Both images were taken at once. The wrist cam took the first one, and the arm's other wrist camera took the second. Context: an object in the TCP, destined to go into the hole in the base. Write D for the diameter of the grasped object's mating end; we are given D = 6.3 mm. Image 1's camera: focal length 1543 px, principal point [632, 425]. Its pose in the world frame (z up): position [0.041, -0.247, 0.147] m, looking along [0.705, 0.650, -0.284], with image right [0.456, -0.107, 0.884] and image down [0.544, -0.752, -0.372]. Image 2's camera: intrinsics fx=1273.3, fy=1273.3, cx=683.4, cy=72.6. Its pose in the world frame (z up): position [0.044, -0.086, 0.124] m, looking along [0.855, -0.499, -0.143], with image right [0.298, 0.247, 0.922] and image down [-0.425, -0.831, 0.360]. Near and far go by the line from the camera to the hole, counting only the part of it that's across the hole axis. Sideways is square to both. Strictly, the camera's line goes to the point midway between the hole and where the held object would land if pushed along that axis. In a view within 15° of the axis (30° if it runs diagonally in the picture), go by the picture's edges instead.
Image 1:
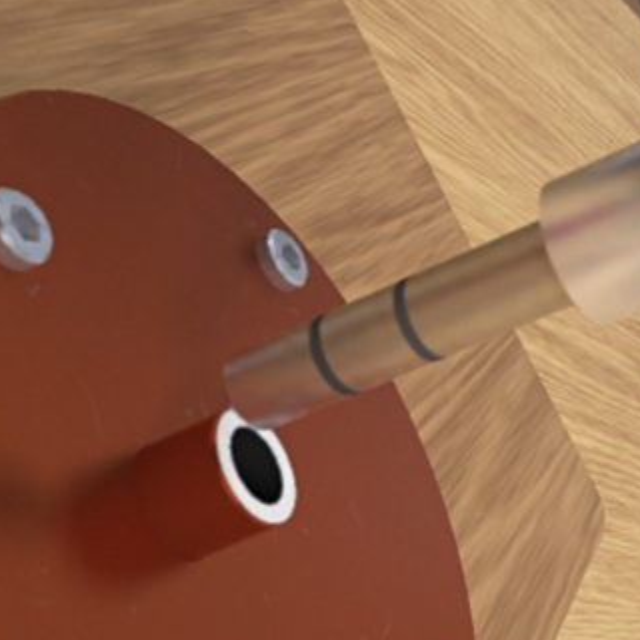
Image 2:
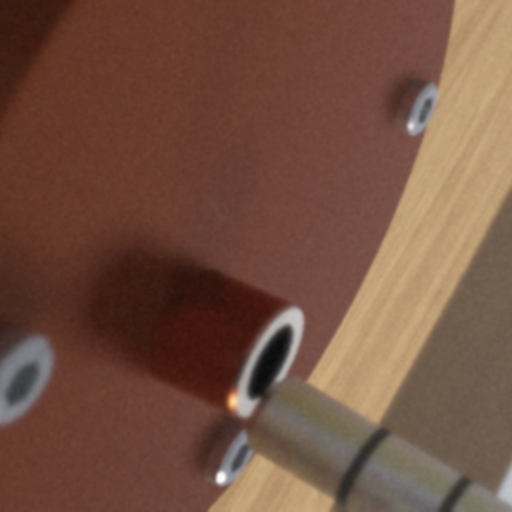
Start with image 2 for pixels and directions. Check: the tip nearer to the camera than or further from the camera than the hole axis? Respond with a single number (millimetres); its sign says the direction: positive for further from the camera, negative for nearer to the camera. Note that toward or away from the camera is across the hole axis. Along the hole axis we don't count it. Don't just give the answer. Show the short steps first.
Image 2: tip at [264, 406], hole at [270, 361]
Image 1: tip at [243, 395], hole at [256, 465]
Let g be the gap along the axis, d the offset away from image 2's camera, and s the offset downward in image 2
s ≈ 3.3 mm
In image 2 it looks 1.2 mm out along the axis: 0.94 g + 0.34 d - 0.01 s = 1.2
In image 1 it looks -5.3 mm across the axis (down is positive): 0.99 d - 0.13 s = -5.3
Solving: g = 3.1 mm, d = -4.9 mm
Answer: -4.9
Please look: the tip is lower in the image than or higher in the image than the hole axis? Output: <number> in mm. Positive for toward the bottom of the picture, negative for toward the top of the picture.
3.3
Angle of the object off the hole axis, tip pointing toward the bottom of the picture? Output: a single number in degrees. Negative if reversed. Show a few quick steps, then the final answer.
Tip at [264, 406]
10 mm back along its center line: [370, 470]
If it were straight, that would be at [376, 457]
The difference has a component of 14.7 px toward the bottom of the picture
At about 13.73 px/mm, that's 14.7 / 13.73 = 1.1 mm
Its back end leans asin(1.1 / 10) = 6° that way, so its tip points toward the top of the picture
Answer: -6
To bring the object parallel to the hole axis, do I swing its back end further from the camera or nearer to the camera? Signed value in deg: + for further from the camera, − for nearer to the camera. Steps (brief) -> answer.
Tip at [264, 406]
10 mm back along its center line: [370, 470]
If it were straight, that would be at [376, 457]
The difference has a component of 1.5 px further from the camera
At about 3.1 px/mm, that's 1.5 / 3.1 = 0.5 mm
Its back end leans asin(0.5 / 10) = 3° that way, so its tip points nearer to the camera
Answer: -3
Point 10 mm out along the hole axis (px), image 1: [363, 418]
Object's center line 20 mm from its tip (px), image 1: [460, 303]
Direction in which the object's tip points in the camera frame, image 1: [-0.87, 0.32, 0.39]
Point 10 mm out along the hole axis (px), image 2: [376, 409]
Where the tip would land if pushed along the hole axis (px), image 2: [230, 391]
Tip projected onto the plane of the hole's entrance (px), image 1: [211, 410]
